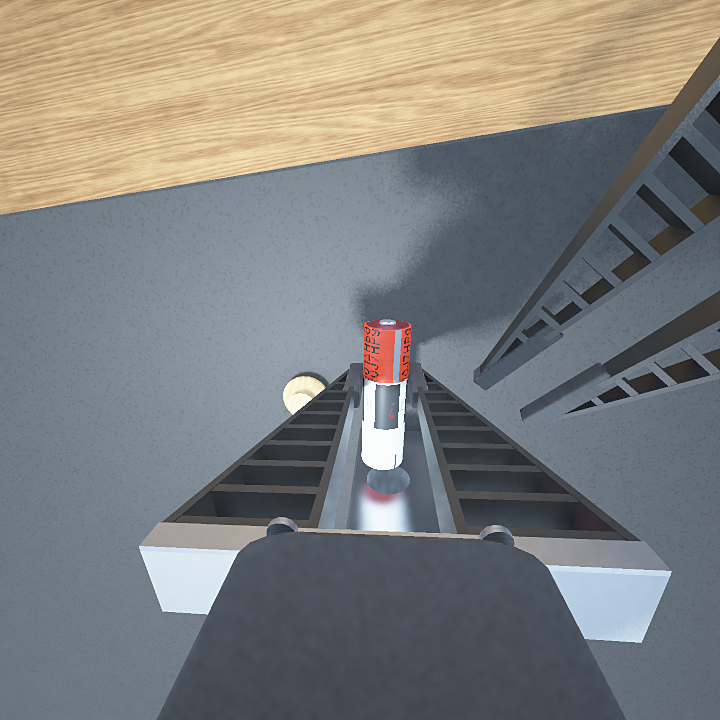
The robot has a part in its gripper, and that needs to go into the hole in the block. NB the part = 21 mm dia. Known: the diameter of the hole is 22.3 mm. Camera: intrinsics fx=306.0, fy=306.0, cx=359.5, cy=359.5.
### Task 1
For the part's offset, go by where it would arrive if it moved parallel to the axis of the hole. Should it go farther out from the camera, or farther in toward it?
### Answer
Farther in toward the camera, 2.7 mm.

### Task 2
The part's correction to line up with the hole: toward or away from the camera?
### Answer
Toward

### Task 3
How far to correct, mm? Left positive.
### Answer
-3.1 mm

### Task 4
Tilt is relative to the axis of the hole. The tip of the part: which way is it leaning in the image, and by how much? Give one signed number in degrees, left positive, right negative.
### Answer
2.6°
